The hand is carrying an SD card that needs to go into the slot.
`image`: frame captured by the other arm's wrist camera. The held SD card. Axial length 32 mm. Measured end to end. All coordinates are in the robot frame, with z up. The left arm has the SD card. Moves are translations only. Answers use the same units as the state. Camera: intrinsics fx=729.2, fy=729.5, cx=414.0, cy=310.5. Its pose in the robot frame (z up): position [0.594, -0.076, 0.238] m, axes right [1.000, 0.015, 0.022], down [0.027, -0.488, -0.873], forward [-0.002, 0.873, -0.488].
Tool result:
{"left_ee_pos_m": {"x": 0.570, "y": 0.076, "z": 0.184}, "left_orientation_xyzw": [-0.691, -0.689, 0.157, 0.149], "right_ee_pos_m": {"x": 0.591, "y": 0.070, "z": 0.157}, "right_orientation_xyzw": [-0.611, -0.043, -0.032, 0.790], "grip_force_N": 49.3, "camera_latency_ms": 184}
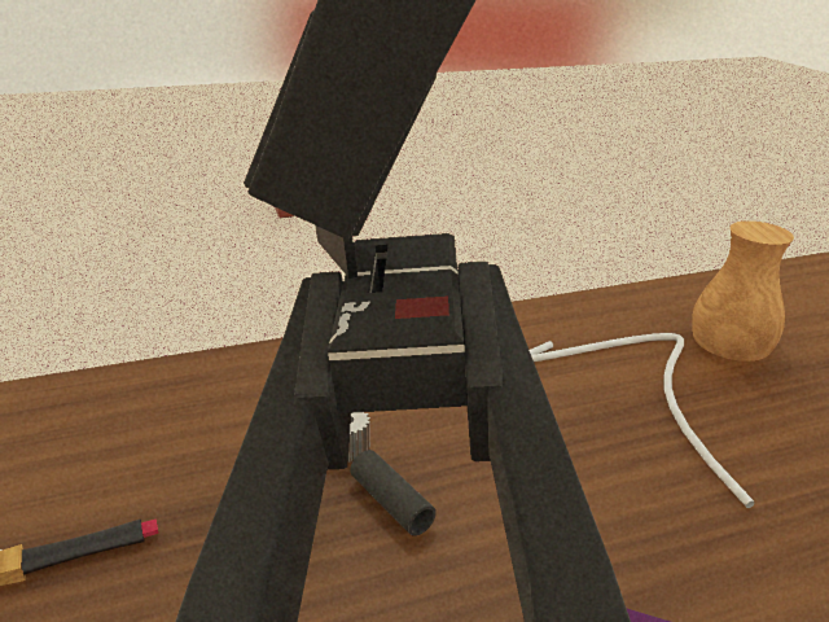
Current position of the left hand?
{"x": 0.570, "y": 0.076, "z": 0.184}
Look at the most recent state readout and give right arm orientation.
[-0.611, -0.043, -0.032, 0.790]
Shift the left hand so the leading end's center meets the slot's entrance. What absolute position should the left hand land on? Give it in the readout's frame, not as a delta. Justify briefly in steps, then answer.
Now at {"x": 0.570, "y": 0.076, "z": 0.184}
Move by {"x": 0.010, "y": -0.004, "z": 0.000}
x: 0.570 + 0.010 = 0.580
y: 0.076 - 0.004 = 0.072
z: 0.184 + 0.000 = 0.184
=> {"x": 0.580, "y": 0.072, "z": 0.184}
